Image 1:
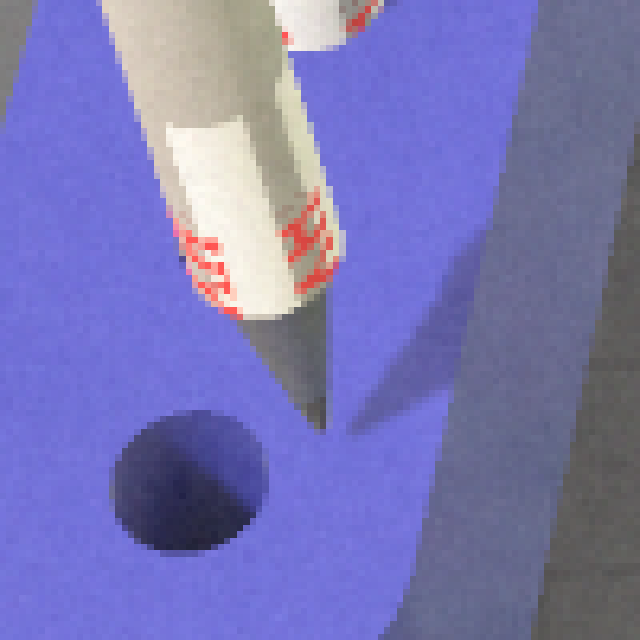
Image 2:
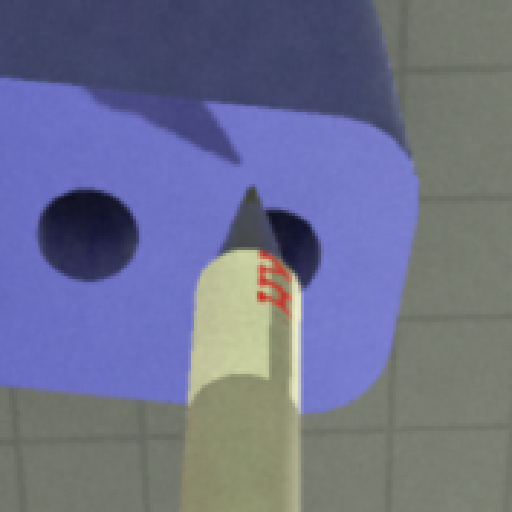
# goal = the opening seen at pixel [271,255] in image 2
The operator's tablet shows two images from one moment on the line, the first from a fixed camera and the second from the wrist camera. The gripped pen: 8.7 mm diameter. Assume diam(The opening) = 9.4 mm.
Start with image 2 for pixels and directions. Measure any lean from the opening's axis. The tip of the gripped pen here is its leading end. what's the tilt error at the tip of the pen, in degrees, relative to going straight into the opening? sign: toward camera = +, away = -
+2.7°
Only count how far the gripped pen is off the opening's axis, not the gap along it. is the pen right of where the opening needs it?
no
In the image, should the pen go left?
No
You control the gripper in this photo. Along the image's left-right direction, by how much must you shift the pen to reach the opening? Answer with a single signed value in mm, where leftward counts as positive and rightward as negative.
-1.1 mm
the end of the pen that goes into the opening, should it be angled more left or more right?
left
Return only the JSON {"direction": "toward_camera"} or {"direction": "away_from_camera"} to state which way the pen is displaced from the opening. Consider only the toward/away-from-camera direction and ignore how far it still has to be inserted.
{"direction": "toward_camera"}
